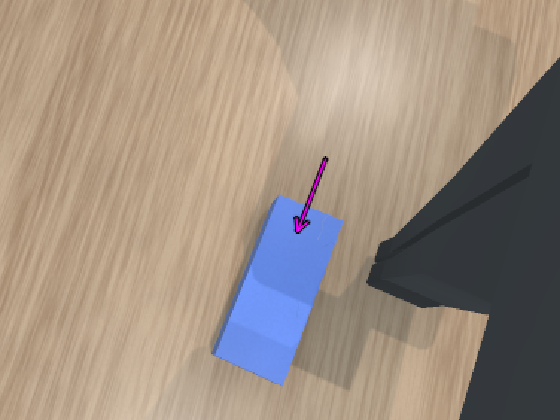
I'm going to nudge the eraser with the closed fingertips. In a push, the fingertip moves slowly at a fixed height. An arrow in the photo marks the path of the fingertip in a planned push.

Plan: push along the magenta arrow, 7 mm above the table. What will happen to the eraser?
It slides along with almost no turn.
